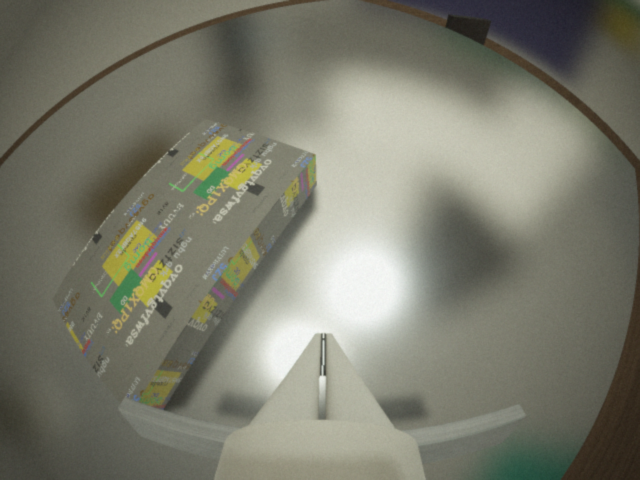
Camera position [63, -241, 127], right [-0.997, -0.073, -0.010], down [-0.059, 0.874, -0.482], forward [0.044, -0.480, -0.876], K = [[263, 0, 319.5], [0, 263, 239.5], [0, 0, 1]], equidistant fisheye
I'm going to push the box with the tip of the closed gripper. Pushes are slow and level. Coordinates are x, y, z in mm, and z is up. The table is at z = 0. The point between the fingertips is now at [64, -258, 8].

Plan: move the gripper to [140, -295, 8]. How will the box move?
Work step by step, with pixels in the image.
The push goes from [323, 335] to [191, 251].
In the image, it goes mostly left.
The center of mass is at [172, 240]. Projected to the push's height, it's at [177, 245].
The push's line passes through the center of mass.
Pushing left, through the center of mass, slides it with almost no turn.
Answer: It slides along with almost no turn.
